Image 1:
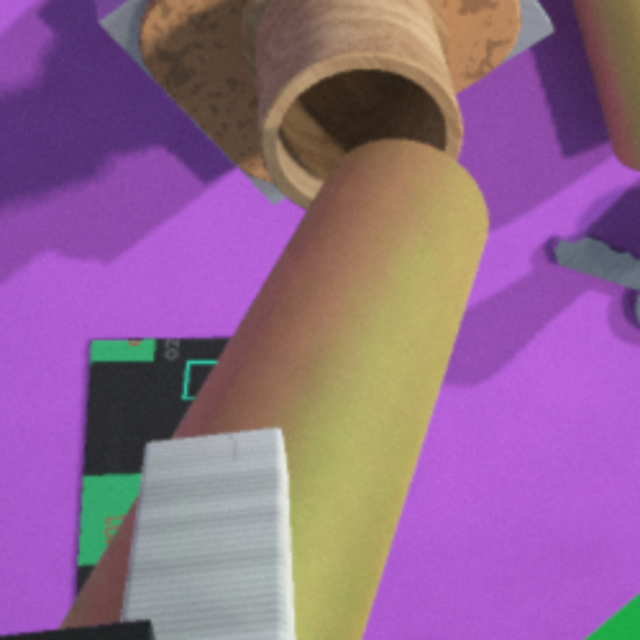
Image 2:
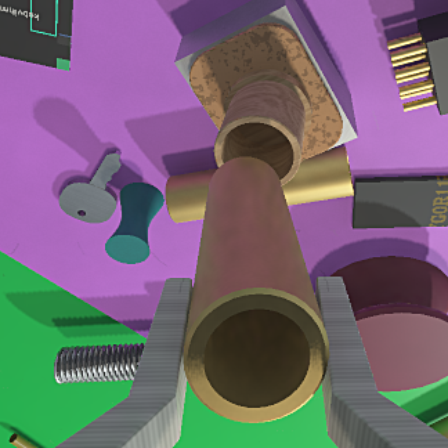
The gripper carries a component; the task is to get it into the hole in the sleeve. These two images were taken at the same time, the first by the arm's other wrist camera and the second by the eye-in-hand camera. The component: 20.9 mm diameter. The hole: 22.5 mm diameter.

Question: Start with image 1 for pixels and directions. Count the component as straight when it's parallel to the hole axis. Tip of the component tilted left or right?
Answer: Right

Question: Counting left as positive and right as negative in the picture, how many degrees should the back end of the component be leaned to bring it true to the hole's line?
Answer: -18°

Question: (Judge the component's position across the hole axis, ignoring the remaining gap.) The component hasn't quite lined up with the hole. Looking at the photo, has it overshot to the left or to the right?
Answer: It has overshot to the right.

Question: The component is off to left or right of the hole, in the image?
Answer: Right

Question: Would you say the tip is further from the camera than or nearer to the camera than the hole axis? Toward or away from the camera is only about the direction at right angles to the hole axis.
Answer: Further

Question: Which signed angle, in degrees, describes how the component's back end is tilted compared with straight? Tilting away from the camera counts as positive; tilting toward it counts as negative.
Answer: -12°

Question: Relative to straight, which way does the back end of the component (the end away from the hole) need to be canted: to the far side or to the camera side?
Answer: Far side
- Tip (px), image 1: [402, 216]
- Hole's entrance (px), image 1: [361, 142]
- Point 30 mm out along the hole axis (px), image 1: [386, 293]
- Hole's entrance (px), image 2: [257, 154]
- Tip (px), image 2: [245, 192]
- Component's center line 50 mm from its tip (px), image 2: [250, 269]
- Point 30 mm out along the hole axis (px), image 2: [241, 216]
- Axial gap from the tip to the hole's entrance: 0.015 m
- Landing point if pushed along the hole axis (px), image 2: [252, 164]
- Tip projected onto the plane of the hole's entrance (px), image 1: [389, 147]

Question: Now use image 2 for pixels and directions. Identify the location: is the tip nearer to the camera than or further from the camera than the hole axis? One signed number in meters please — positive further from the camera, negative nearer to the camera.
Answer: 0.004

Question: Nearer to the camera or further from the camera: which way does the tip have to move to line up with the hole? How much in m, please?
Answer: Nearer, 0.004 m

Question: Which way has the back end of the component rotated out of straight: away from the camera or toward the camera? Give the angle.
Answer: Toward the camera, 20°

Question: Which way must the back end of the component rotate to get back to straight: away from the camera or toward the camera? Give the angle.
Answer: Away from the camera, 20°

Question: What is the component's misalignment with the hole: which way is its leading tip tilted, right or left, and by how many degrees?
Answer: Left, 6 degrees
